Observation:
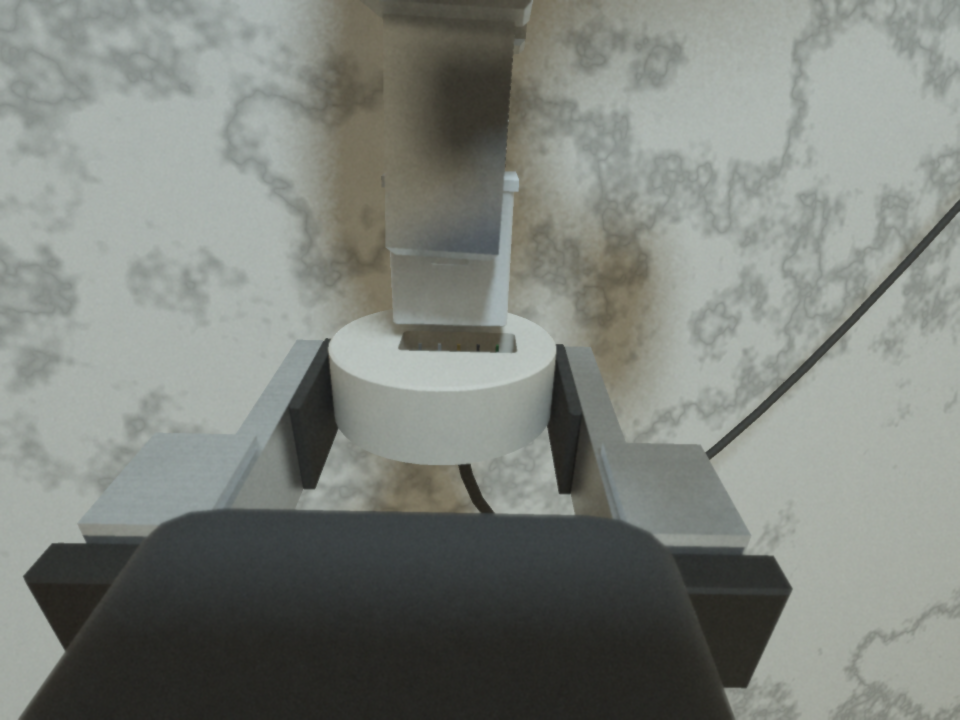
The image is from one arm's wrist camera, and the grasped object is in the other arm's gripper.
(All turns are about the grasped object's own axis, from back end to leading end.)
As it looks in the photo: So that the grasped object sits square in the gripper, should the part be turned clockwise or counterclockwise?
Clockwise
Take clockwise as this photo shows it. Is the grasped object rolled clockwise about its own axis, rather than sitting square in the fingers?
No
